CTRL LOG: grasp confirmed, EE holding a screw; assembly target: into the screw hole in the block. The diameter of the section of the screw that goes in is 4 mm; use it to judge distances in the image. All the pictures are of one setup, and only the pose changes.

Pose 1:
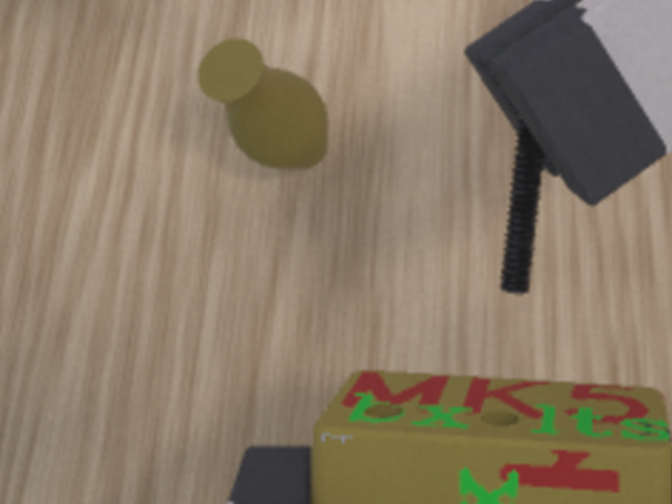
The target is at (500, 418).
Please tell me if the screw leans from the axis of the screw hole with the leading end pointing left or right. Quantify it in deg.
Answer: Left, 5 degrees
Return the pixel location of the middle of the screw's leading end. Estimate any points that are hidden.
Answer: (514, 289)
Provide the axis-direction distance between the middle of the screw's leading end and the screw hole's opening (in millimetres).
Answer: 18.4 mm

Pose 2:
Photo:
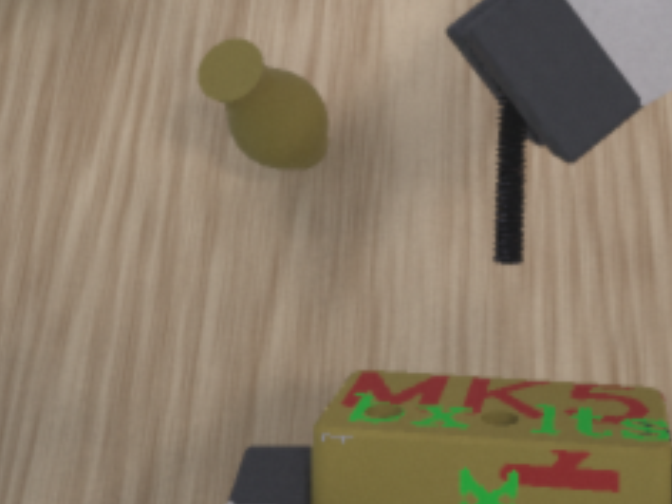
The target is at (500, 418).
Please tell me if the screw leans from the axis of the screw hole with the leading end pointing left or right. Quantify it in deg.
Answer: 0 degrees
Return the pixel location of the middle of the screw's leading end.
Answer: (508, 261)
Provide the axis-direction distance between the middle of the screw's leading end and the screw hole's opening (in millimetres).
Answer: 22.0 mm

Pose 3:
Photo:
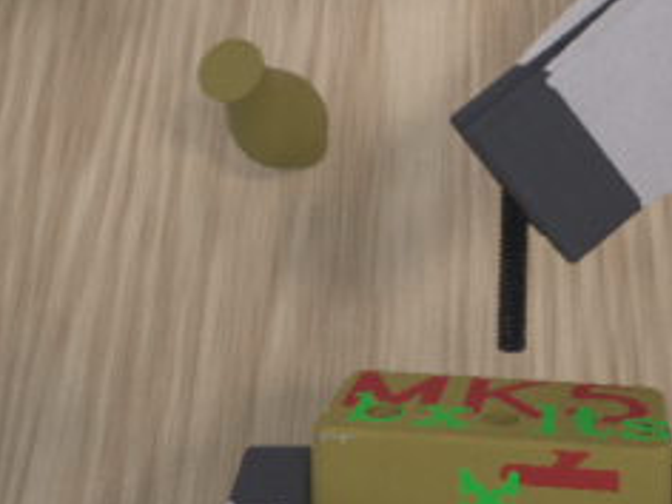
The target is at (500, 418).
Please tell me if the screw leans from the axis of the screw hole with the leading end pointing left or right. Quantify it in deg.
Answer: 0 degrees
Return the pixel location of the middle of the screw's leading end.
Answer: (511, 348)
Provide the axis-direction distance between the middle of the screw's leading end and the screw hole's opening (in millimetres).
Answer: 10.0 mm

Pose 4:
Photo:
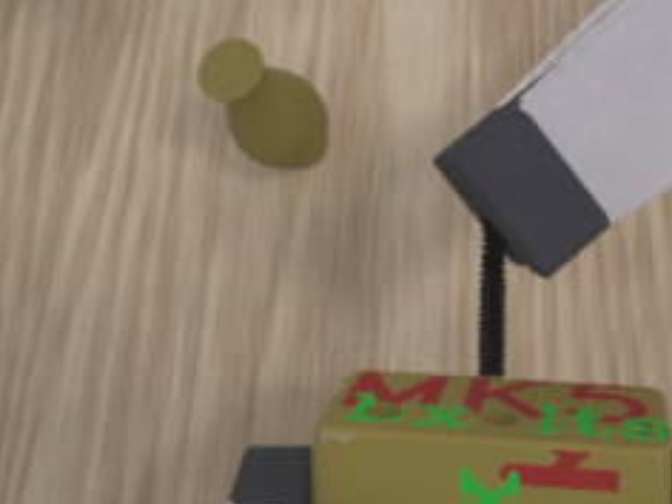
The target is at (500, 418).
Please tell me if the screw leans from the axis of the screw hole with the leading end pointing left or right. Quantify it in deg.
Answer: Right, 1 degree
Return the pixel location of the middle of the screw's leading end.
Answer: (491, 375)
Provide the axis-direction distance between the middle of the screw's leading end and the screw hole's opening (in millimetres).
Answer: 4.7 mm

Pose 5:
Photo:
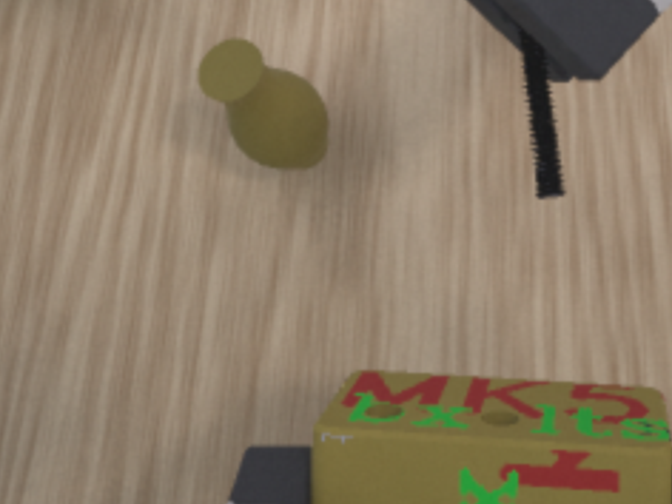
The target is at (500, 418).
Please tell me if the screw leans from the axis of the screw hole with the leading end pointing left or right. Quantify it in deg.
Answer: Right, 9 degrees
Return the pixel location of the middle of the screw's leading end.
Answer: (551, 196)
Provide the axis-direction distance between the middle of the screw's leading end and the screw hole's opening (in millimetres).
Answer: 30.2 mm

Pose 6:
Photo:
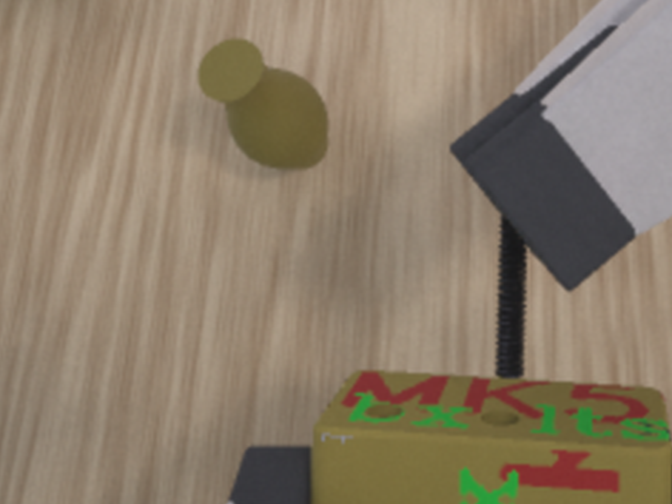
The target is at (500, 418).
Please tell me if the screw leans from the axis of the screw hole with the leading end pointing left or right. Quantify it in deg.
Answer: 0 degrees
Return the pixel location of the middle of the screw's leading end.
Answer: (509, 374)
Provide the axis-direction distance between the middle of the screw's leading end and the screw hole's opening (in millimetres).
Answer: 5.6 mm

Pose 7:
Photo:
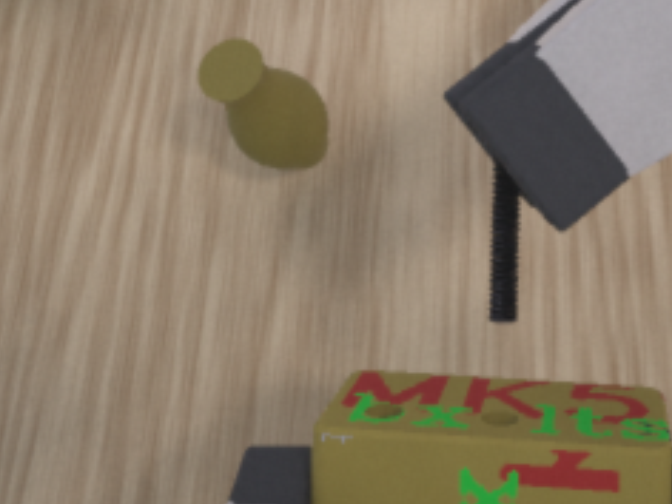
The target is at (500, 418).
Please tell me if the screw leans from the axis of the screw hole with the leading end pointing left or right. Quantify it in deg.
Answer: 0 degrees
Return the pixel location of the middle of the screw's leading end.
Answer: (502, 320)
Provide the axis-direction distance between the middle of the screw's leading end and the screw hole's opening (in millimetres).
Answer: 12.9 mm

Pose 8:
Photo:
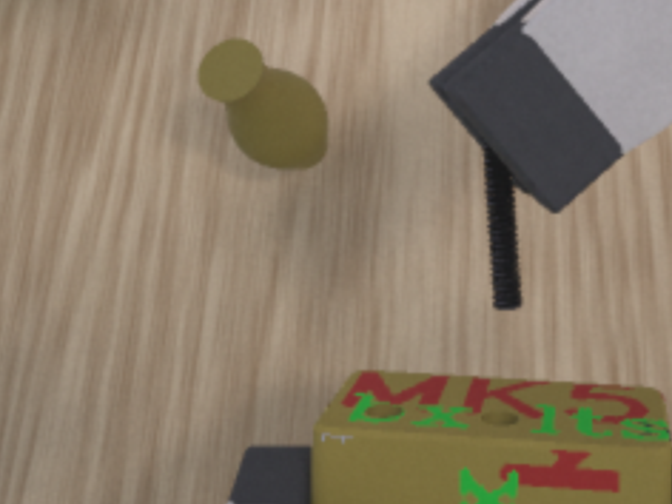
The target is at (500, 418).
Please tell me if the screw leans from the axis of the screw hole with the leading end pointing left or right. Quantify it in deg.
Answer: Right, 6 degrees
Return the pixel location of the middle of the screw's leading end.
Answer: (507, 306)
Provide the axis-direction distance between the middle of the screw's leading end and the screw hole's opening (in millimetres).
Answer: 15.6 mm
